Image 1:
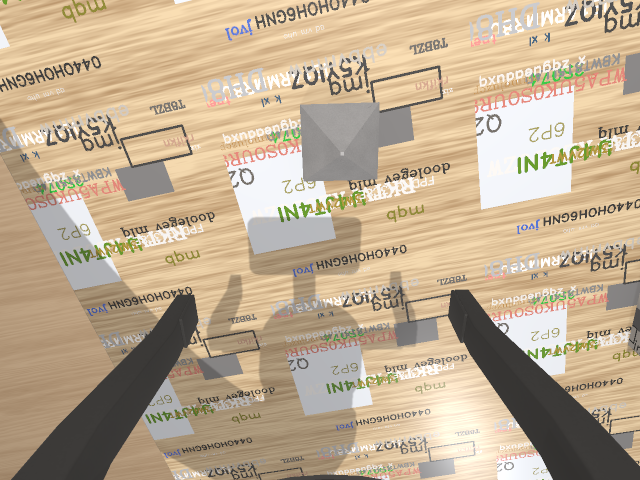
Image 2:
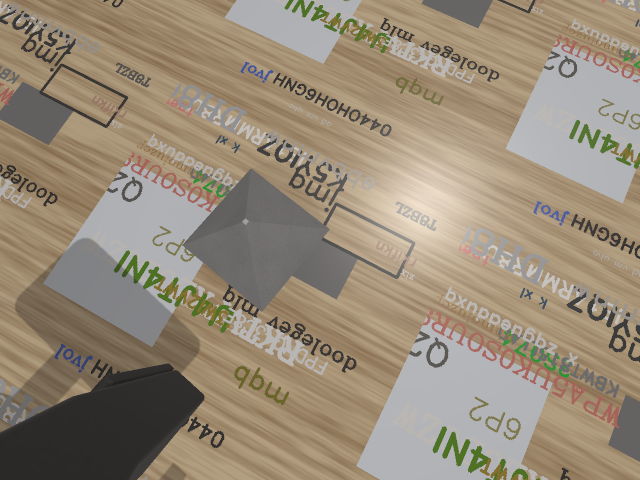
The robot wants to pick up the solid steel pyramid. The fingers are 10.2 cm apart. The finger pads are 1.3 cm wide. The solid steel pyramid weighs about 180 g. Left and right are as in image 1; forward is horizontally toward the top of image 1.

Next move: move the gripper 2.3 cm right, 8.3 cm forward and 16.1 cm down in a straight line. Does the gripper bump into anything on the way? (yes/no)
yes
